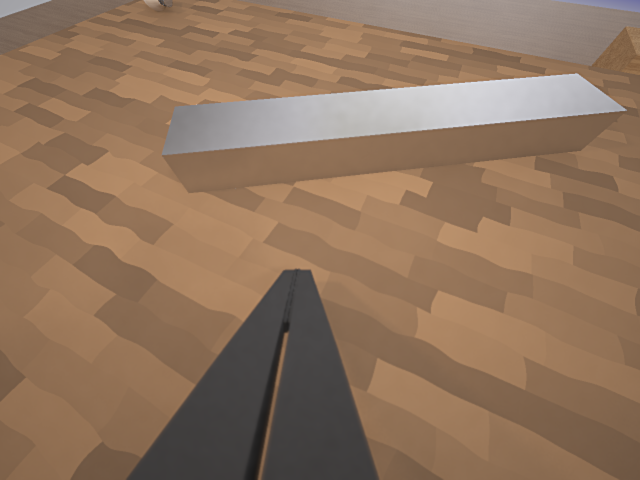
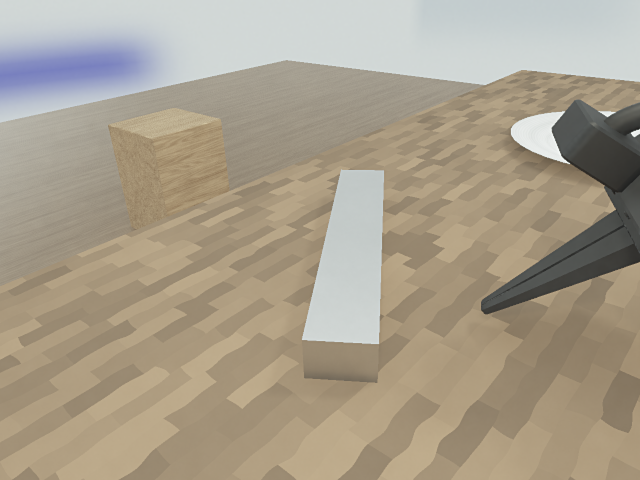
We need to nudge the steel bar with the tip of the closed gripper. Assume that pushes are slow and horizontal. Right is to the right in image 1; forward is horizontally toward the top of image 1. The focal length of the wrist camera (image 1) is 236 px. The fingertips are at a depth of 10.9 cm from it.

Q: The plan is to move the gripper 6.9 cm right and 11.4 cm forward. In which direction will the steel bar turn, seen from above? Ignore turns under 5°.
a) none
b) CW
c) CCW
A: a

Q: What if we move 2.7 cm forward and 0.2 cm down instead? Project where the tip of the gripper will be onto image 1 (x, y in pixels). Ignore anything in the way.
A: [300, 227]
